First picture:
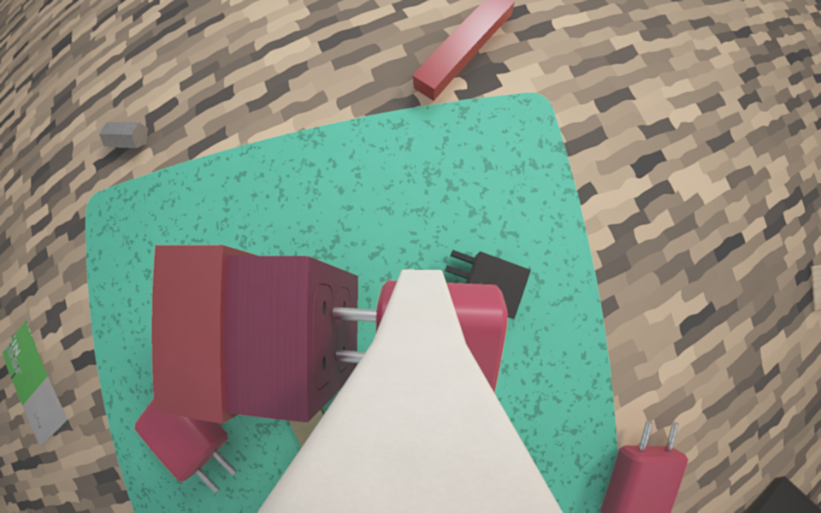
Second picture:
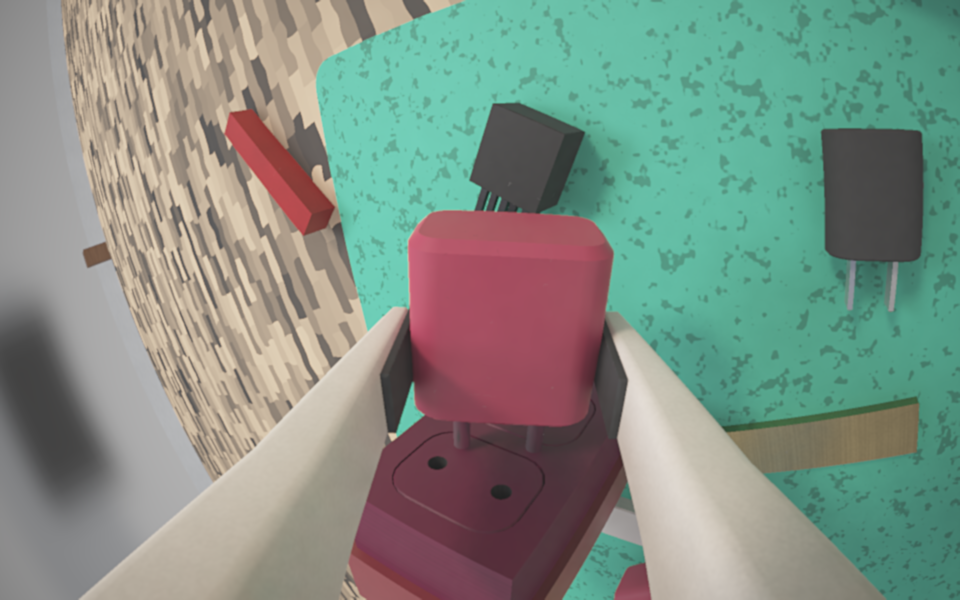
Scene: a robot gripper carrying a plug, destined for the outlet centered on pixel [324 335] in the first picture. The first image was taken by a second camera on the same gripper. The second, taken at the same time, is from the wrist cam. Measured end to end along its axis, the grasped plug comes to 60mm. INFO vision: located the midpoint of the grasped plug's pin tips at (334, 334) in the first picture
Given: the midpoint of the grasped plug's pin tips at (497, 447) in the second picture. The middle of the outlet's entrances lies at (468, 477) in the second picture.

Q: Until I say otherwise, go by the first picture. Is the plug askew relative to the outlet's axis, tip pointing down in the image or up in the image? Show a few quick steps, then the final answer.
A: Tip at (334, 334)
50 mm back along its center line: (470, 342)
If it were straight, that would be at (470, 337)
The difference has a component of 5.6 px down in the image
At about 2.73 px/mm, that's 5.6 / 2.73 = 2.1 mm
Its rear end leans asin(2.1 / 50) = 2° that way, so its tip points up in the image
Answer: up
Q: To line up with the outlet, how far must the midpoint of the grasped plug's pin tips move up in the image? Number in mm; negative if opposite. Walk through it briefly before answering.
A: Tip at (334, 334), outlet at (324, 335)
Gap along the axis ≈ 0.6 mm
Pushed straight in, it lands at (332, 334)
Its miss has a component of 1.5 px up in the image
Scale that way ≈ 2.8 px/mm
Offset = 1.5 / 2.8 = 0.5 mm
Answer: -0.5
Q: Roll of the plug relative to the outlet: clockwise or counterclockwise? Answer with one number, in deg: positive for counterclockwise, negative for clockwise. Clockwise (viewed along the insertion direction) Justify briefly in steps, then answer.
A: Across its tip, its midline runs from (332, 307) to (336, 359)
Matched to the outlet, that would run from (335, 303) to (332, 365)
So it's rolled about 29° counterclockwise
Answer: 29
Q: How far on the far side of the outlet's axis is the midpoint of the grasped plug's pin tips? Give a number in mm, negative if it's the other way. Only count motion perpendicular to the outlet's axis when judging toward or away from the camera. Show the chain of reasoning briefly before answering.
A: The first picture: tip at (334, 334), outlet at (324, 335)
The second picture: tip at (497, 447), outlet at (468, 477)
Let g be the gap along the axis, d the offset away from the first picture's camera, and s the offset downward in the first picture
s ≈ -0.5 mm
In the first picture it looks 3.7 mm out along the axis: 0.97 g + 0.24 d = 3.7
In the second picture it looks 8.0 mm across the axis (right is positive): 0.64 d + 0.77 s = 8.0
Solving: g = 0.6 mm, d = 13.1 mm
Answer: 13.1
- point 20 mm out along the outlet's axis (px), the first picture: (382, 337)
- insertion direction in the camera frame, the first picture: [-1.00, -0.01, 0.04]
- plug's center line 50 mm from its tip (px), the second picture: (509, 271)
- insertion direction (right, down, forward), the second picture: [0.01, 0.91, 0.40]
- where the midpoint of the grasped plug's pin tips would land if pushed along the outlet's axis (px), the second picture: (497, 448)
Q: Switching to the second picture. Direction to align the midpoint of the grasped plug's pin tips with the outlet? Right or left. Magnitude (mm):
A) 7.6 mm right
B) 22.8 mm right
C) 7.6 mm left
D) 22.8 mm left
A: C
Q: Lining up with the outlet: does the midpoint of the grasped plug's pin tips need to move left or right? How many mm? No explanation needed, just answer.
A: left, 7.6 mm
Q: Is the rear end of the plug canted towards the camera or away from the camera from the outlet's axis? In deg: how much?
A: towards, 1°
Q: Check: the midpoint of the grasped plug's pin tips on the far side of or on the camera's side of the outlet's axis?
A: far side
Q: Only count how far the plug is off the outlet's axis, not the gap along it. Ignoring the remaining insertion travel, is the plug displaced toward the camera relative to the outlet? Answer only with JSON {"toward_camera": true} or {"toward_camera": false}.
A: {"toward_camera": false}
